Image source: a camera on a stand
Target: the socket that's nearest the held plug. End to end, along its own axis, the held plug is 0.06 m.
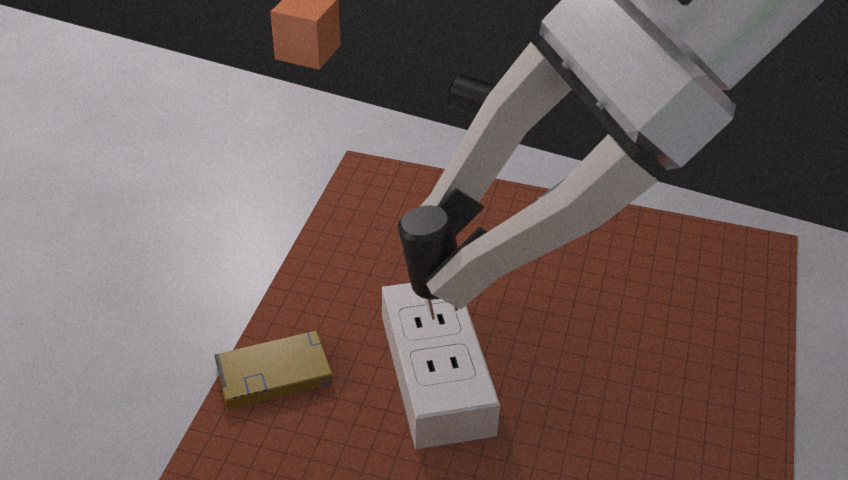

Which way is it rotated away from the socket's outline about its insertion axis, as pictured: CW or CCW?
CCW

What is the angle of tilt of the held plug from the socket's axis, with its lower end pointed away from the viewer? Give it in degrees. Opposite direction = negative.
-2.6

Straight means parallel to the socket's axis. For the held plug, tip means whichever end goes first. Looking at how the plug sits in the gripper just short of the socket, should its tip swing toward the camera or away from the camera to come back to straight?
Its tip should swing 2.6° away from the camera.

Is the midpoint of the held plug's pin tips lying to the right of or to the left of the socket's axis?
left

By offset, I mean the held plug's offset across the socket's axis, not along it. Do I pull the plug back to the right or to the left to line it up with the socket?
right

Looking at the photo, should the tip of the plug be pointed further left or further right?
It should be pointed further left.

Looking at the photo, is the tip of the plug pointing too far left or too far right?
It's pointing too far right.

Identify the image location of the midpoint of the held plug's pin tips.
x=443, y=311

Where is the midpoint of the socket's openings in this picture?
x=442, y=364

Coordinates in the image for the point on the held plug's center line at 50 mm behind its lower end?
x=427, y=235

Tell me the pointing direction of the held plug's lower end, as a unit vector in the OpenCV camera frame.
[0.16, 0.77, 0.62]

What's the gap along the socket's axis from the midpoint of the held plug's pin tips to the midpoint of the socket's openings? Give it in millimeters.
40.3 mm

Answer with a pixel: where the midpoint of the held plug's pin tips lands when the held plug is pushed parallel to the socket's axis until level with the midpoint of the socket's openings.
x=441, y=364
